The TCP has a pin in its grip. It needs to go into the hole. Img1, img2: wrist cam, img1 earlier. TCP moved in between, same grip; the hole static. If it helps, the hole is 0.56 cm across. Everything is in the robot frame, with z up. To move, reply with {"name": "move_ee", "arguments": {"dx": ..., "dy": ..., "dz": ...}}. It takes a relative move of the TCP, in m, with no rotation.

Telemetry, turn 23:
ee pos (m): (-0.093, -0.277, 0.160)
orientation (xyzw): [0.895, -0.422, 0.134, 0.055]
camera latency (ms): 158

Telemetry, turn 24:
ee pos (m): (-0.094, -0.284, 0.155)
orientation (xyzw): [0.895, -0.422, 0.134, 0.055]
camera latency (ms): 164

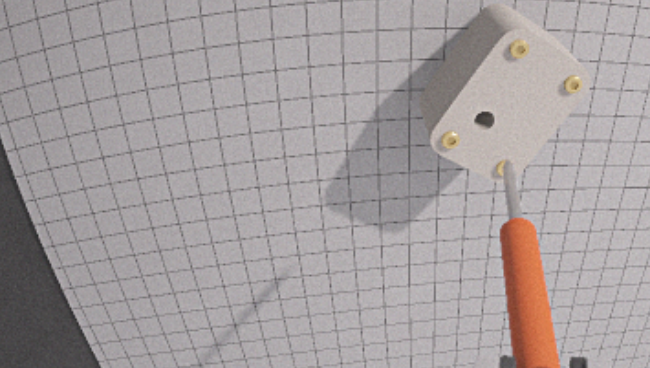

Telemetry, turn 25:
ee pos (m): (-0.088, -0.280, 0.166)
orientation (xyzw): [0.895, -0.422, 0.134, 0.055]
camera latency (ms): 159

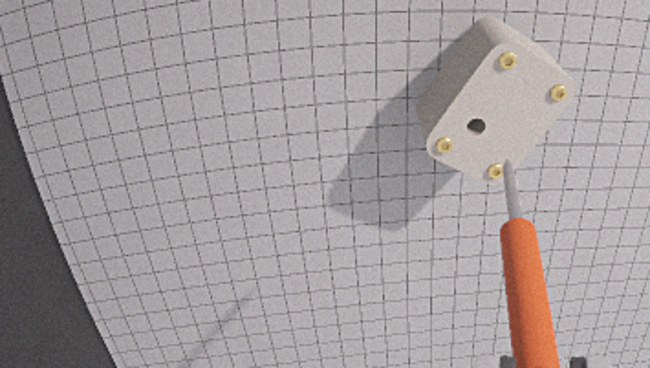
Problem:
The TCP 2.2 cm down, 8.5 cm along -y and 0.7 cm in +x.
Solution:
{"name": "move_ee", "arguments": {"dx": 0.007, "dy": -0.085, "dz": -0.022}}
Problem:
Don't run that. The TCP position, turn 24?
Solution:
(-0.094, -0.284, 0.155)
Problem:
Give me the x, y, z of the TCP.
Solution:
(-0.088, -0.280, 0.166)
